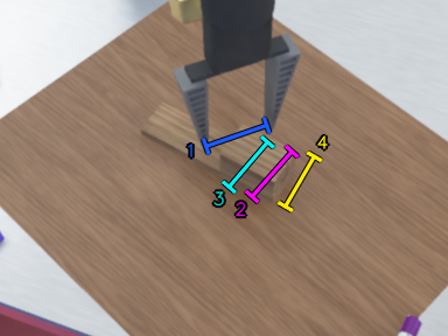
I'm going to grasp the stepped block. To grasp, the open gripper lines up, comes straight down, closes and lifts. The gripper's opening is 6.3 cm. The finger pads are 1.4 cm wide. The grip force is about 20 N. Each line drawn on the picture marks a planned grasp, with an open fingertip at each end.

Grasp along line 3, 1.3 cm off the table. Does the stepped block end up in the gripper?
Yes.
